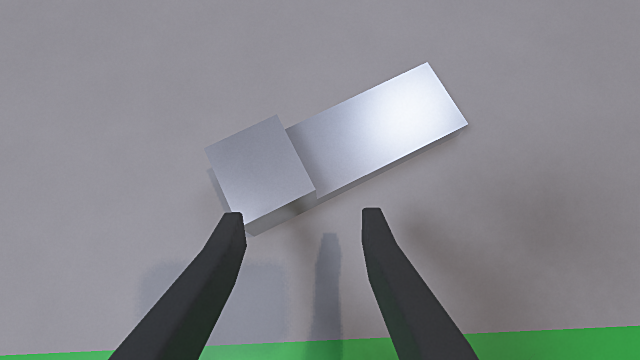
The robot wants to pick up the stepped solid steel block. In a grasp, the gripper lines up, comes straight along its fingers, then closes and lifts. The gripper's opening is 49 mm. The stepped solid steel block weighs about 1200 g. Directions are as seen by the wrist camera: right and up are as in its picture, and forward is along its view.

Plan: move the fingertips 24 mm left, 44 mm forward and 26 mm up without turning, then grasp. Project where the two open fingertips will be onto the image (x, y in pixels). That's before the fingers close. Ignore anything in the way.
[215, 171] and [306, 168]

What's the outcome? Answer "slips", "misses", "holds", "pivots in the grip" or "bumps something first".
bumps something first
